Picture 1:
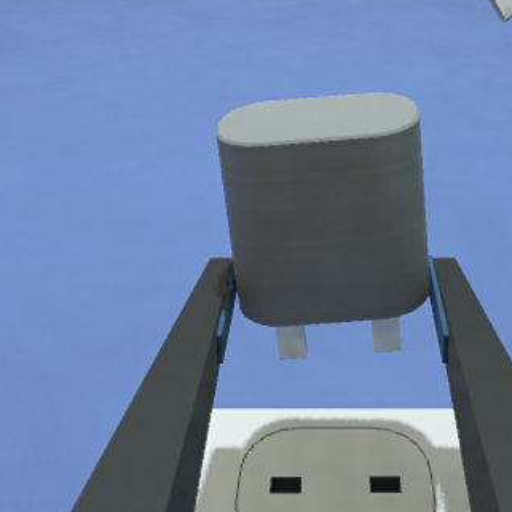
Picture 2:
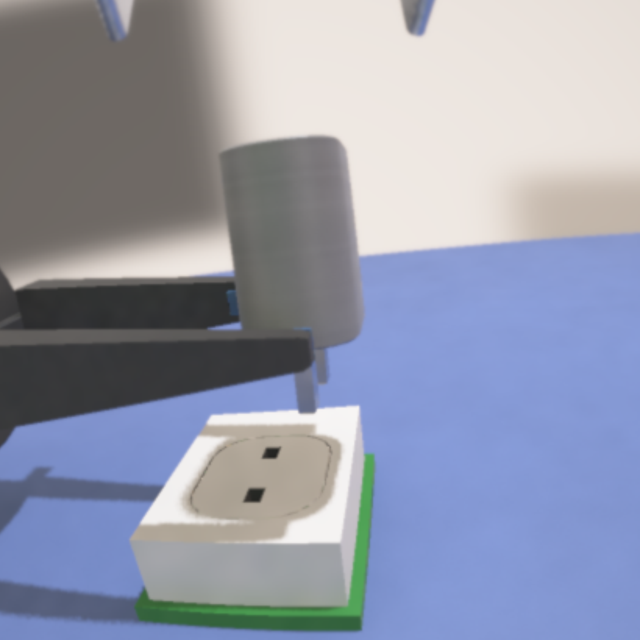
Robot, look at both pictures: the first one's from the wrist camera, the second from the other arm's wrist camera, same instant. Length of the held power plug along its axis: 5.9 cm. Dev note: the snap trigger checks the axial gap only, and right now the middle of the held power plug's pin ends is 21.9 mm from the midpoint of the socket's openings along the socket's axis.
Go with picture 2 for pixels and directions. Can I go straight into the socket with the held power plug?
No. Swing the held power plug's back end 2.0° left and 4.6° toward the camera, pivoting on its leading end. Move the held power plug 16 mm left and 5 mm away from the camera. Then slide it straight in.

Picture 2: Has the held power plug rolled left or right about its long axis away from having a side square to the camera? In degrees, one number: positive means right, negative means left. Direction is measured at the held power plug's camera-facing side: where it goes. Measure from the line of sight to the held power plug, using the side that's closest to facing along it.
-9.3
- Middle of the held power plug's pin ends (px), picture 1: [340, 351]
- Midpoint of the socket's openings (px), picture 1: [335, 484]
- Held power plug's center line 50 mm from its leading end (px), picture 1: [321, 153]
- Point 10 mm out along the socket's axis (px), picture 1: [335, 447]
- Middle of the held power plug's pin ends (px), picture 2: [315, 394]
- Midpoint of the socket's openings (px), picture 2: [263, 472]
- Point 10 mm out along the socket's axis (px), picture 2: [257, 439]
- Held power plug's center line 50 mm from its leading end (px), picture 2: [291, 186]
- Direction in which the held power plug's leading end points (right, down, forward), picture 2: [0.12, 0.97, 0.21]
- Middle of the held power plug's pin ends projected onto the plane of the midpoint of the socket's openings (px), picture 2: [326, 472]
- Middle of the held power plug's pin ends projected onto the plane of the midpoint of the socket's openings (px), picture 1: [340, 428]

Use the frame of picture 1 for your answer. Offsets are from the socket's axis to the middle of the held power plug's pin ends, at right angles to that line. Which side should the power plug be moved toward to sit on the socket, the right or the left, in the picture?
left

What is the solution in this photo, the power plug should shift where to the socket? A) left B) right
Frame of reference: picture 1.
A

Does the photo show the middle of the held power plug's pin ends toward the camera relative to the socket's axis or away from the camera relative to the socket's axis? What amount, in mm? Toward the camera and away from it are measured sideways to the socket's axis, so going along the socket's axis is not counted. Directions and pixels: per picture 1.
Away, 17 mm
